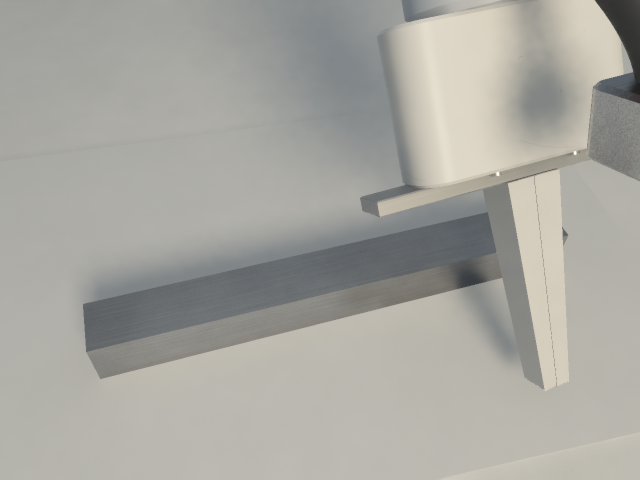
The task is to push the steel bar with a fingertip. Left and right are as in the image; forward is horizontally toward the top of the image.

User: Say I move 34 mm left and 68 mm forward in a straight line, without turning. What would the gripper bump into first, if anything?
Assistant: The steel bar
